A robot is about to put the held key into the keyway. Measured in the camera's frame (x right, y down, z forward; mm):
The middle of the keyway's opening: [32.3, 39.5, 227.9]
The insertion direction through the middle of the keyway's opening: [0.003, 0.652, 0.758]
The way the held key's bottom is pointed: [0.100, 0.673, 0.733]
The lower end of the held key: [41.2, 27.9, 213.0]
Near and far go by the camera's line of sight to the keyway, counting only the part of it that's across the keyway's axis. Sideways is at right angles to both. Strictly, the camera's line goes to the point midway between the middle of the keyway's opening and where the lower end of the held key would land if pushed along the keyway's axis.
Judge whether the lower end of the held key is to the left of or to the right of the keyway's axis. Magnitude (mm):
8.8 mm right

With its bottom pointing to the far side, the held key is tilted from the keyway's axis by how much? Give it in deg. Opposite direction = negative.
0

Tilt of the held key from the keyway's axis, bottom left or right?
Right
